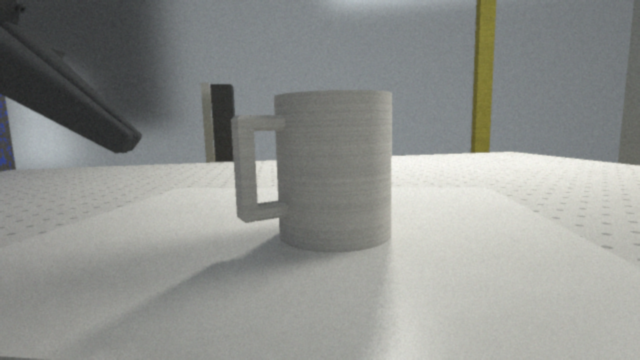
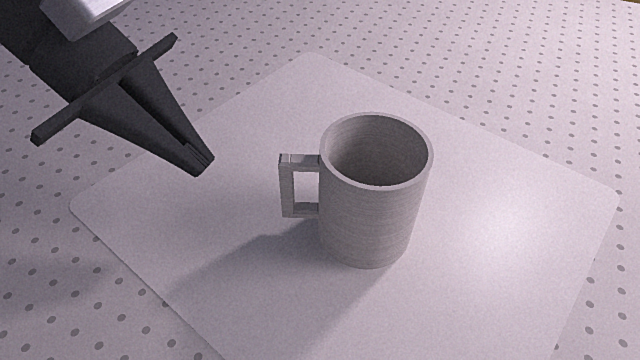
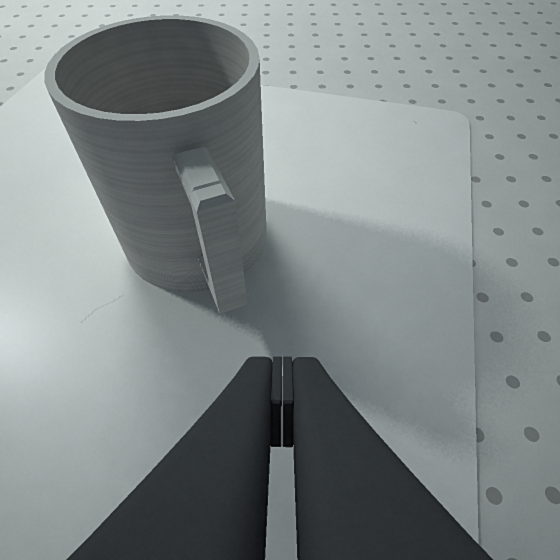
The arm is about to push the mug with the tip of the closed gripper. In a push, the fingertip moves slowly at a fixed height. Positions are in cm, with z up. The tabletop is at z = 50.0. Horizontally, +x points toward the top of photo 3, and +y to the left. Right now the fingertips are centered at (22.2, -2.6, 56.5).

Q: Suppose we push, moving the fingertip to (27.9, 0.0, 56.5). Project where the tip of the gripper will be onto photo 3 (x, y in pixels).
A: (203, 214)

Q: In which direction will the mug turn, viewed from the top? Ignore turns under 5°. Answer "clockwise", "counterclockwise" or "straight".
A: straight

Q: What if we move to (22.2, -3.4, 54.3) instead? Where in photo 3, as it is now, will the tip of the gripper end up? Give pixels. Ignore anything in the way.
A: (309, 405)

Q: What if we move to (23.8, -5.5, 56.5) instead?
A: (389, 318)
